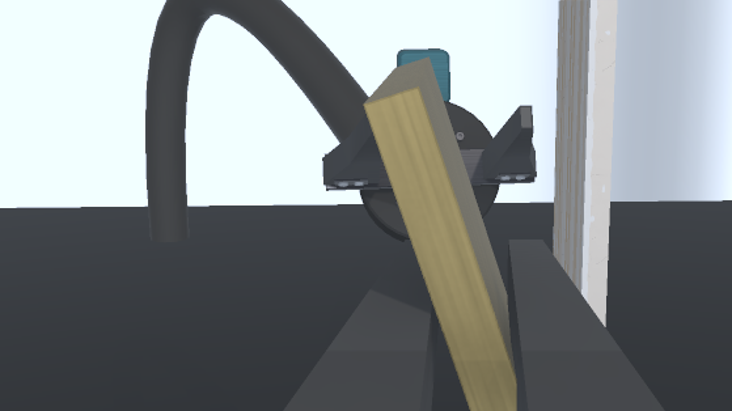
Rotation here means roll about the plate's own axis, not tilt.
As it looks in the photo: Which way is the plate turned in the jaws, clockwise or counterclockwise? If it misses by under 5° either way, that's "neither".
counterclockwise
